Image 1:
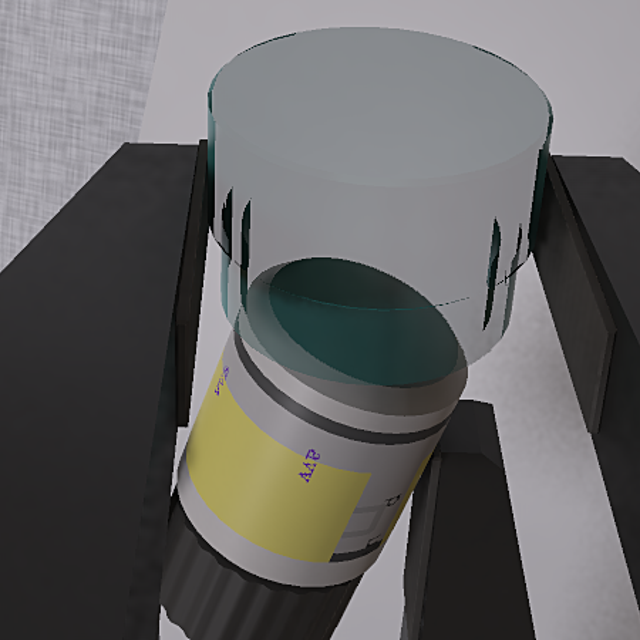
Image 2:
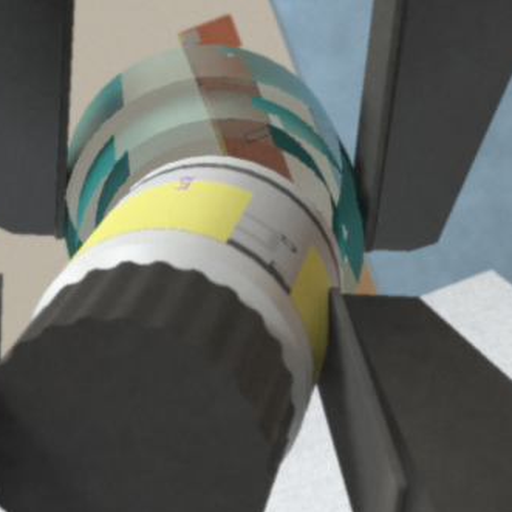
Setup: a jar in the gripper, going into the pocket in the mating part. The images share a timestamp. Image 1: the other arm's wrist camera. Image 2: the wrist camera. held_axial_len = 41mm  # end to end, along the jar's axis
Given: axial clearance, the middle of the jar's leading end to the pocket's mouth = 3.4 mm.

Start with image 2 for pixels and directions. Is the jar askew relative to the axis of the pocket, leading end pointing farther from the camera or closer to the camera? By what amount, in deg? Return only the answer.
Farther, 5 degrees
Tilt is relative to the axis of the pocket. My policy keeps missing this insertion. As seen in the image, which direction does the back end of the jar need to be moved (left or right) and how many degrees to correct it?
Right, 16 degrees
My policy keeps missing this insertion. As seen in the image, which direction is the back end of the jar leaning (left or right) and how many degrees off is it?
Left, 16 degrees
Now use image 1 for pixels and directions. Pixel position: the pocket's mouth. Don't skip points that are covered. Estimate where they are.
[366, 292]
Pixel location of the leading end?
[364, 319]
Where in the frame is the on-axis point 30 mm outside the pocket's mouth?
[351, 500]
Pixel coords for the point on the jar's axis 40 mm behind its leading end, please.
[249, 573]
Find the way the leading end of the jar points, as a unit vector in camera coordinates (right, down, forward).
[0.35, -0.84, -0.42]
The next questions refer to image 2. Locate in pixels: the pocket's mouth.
[221, 256]
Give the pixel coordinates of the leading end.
[224, 267]
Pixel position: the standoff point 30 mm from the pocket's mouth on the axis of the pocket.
[251, 390]
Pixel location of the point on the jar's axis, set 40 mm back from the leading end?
[124, 449]
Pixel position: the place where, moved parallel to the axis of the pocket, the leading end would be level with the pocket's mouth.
[221, 254]
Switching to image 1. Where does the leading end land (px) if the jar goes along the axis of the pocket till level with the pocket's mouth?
[366, 293]
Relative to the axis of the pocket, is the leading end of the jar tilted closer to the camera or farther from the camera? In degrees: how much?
Farther, 2 degrees
